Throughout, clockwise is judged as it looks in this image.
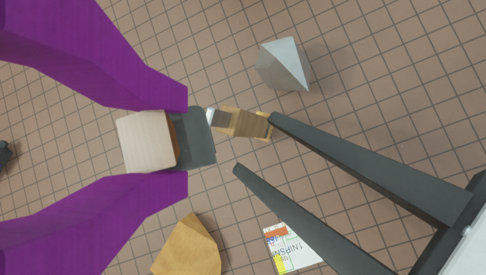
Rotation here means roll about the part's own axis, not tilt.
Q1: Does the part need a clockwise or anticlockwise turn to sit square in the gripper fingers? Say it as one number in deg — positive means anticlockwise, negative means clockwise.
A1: -14.1
